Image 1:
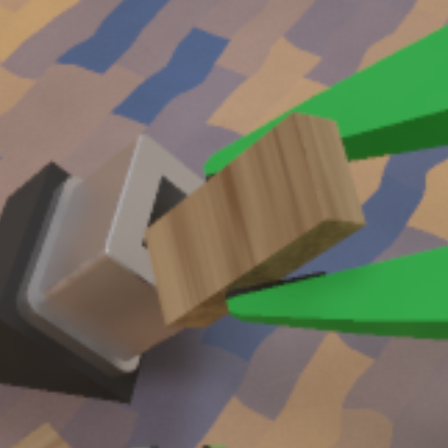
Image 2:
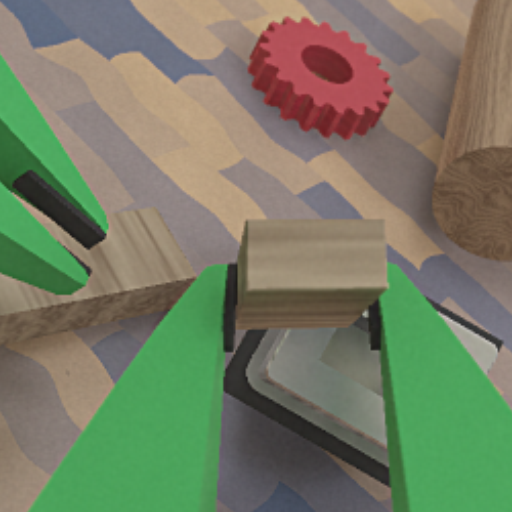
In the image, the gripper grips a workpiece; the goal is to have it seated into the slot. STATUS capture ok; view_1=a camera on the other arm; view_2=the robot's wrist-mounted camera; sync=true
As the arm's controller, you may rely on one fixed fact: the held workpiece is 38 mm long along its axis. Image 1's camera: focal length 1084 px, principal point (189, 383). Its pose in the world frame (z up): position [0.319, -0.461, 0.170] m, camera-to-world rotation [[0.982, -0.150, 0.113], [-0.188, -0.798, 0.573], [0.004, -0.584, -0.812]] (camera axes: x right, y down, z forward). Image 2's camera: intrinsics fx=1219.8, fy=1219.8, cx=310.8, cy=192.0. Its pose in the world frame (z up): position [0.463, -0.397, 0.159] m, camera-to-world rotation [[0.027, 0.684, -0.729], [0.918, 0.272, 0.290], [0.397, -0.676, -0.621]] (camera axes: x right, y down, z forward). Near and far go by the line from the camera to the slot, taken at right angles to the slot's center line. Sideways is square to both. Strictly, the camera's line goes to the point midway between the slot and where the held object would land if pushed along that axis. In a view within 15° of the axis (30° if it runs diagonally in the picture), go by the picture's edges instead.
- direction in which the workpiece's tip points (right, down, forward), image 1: [-0.59, 0.35, 0.73]
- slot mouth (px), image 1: (171, 224)
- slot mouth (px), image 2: (383, 362)
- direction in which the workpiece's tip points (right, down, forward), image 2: [-0.10, 0.23, 0.97]
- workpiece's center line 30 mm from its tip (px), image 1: (291, 196)

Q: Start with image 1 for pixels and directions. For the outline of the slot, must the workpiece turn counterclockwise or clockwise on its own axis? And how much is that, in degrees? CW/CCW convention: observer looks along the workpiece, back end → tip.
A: clockwise, 31 degrees

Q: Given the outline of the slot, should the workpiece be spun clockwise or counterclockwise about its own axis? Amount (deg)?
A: clockwise, 31 degrees
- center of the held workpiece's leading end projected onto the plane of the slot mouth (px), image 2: (287, 302)
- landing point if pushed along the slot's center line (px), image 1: (149, 295)
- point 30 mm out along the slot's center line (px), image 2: (417, 359)
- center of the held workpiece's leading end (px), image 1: (174, 280)
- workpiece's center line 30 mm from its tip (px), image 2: (310, 265)
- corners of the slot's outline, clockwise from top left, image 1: (161, 174), (199, 204), (181, 275), (141, 245)
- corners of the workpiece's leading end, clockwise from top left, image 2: (234, 272), (345, 271), (347, 327), (234, 329)
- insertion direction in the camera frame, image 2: [-0.09, 0.15, 0.98]

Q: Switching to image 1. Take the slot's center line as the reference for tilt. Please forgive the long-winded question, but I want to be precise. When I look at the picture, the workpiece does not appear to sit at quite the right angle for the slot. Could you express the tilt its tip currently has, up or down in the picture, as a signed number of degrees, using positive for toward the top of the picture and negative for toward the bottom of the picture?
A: -3°

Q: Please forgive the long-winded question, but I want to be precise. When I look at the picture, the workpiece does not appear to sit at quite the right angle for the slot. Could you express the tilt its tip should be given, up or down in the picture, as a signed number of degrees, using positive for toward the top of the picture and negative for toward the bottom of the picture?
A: +3°
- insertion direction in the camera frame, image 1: [-0.66, 0.34, 0.68]
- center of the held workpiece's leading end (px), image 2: (290, 300)

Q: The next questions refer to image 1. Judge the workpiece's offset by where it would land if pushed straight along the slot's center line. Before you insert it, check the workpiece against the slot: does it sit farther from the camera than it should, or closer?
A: Closer

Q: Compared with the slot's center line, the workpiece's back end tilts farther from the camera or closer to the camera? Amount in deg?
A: closer, 4 degrees

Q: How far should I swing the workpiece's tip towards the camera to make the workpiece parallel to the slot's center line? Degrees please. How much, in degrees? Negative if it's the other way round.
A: 4
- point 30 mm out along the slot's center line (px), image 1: (289, 143)
